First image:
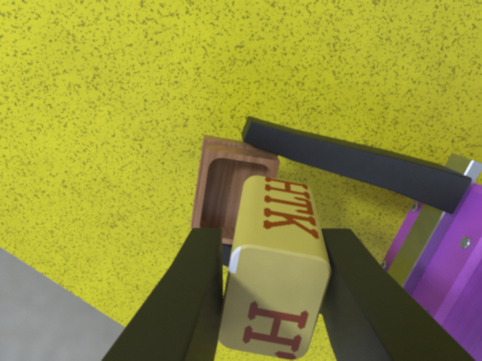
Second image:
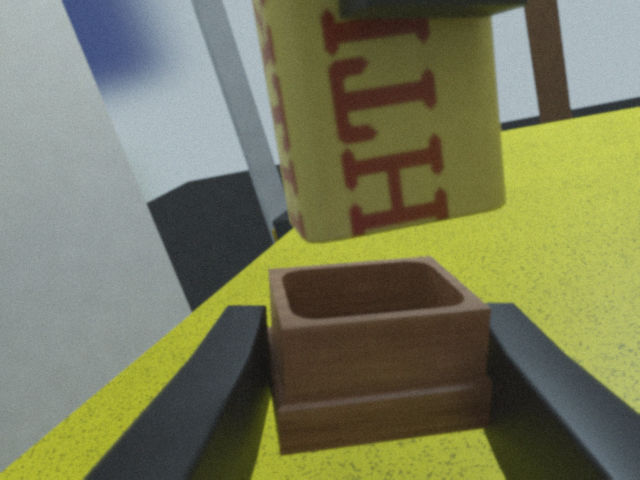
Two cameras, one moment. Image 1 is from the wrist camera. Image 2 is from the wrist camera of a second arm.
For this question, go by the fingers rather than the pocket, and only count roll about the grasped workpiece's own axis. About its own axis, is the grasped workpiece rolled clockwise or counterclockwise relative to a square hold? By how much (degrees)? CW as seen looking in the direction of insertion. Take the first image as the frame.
Clockwise, 9.9 deg
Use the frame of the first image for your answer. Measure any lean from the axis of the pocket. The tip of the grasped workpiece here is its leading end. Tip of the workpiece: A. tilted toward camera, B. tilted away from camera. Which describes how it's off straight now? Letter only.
A
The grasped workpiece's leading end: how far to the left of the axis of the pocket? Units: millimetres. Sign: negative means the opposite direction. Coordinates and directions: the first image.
-11.2
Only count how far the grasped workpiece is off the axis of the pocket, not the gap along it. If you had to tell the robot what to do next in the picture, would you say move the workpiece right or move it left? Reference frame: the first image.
I'd say move it left.
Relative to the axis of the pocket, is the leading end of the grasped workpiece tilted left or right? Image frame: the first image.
Right
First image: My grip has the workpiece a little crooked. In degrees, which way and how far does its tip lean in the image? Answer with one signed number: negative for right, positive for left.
-8.2°
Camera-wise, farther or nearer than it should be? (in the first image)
Farther
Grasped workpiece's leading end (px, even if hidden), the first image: [271, 220]
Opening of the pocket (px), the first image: [234, 200]
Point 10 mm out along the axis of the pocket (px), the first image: [236, 209]
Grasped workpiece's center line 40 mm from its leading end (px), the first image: [271, 292]
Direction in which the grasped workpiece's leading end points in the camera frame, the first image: [0.07, -0.37, 0.93]
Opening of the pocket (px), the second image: [368, 286]
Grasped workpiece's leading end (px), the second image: [390, 215]
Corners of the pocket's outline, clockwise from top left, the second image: [279, 271], [425, 259], [473, 304], [293, 321]
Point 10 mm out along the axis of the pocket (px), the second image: [368, 236]
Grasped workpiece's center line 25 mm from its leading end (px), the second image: [369, 53]
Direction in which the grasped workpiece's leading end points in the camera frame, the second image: [0.16, 0.96, 0.22]
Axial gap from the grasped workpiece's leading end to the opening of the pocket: 17.2 mm
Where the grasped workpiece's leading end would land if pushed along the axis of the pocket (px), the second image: [388, 312]
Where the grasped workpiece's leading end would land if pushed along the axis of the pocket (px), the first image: [265, 204]
